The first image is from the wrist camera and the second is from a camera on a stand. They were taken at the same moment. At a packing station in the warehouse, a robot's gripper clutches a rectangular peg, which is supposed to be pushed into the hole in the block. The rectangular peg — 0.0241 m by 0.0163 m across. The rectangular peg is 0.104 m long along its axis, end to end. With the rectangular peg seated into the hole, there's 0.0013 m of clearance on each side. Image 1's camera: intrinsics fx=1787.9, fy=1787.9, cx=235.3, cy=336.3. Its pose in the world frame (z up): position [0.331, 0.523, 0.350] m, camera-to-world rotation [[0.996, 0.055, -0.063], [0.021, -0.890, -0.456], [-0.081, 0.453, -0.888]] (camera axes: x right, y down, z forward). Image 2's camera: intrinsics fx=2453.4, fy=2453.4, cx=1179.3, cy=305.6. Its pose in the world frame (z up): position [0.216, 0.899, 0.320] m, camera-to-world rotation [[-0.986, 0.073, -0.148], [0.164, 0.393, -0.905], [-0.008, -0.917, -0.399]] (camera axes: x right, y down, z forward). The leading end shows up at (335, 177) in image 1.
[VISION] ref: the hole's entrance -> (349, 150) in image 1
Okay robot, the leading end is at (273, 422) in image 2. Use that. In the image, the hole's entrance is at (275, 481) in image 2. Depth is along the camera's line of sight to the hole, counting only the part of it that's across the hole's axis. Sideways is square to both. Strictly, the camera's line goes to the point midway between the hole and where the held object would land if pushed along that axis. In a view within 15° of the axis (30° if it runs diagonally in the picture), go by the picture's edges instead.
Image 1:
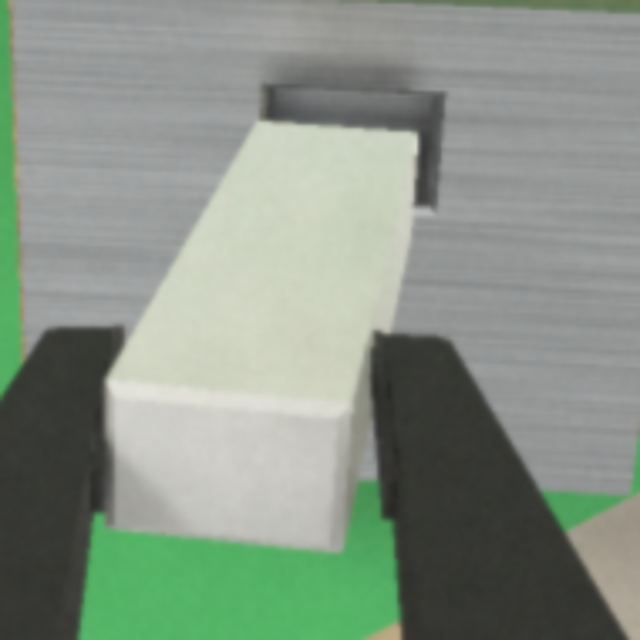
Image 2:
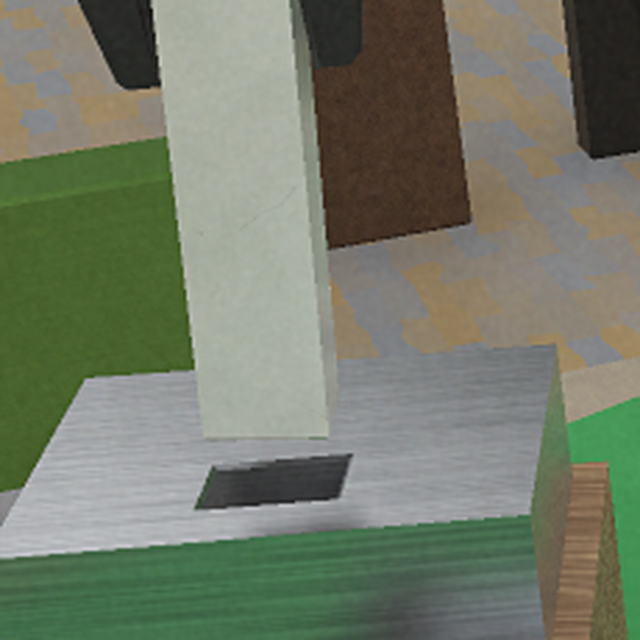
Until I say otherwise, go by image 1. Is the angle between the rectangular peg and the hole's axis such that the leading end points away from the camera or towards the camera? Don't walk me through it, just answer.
Away
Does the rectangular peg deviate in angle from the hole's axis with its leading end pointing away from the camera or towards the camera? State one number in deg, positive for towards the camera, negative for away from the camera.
-5
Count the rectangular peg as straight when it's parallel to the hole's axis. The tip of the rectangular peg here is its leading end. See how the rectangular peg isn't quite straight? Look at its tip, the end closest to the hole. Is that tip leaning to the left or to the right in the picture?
Right
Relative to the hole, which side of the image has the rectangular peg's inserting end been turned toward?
Right
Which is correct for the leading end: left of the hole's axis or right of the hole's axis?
Left
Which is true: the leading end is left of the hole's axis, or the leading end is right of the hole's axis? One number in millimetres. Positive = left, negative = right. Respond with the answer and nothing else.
1.9
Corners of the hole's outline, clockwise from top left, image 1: (267, 89), (439, 97), (430, 209), (263, 201)
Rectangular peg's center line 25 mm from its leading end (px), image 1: (316, 227)
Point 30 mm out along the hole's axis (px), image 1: (344, 225)
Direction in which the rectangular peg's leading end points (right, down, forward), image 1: [0.16, -0.36, 0.92]
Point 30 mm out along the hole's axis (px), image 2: (252, 350)
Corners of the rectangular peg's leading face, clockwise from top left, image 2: (223, 405), (333, 404), (324, 439), (211, 440)
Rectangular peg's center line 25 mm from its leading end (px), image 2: (262, 315)
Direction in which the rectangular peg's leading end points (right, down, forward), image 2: [-0.09, 0.88, 0.47]
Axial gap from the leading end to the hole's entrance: 14.1 mm
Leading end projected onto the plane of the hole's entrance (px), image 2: (284, 483)
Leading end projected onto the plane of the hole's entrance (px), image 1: (338, 143)
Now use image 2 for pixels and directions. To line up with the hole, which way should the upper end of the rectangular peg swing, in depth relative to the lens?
Away from the lens
